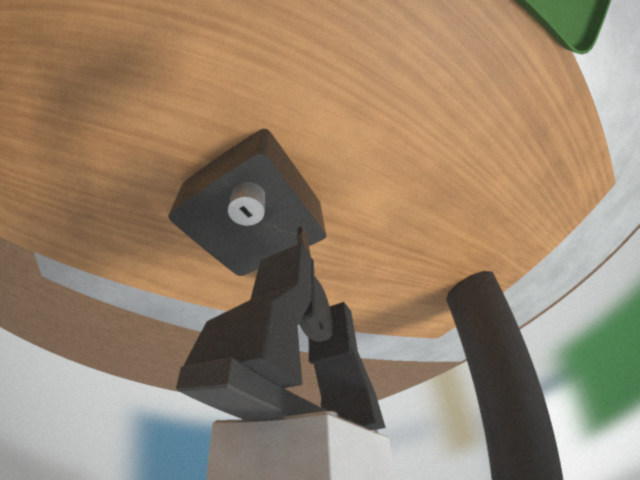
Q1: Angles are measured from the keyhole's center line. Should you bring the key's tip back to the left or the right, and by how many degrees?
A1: The right, 4.4°
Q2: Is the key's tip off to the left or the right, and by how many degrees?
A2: The left, 4.4°
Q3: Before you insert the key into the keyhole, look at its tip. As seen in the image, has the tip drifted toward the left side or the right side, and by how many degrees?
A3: The left side, 4.4 degrees
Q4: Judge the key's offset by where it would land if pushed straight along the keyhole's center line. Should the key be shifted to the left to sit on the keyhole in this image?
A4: Yes
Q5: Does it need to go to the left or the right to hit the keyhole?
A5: left
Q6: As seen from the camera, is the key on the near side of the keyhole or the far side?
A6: far
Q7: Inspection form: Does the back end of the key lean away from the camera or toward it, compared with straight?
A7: The back end leans 10.0° away from the camera.
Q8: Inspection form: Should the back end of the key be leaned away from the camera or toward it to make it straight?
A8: The back end should be leaned 10.0° toward the camera.
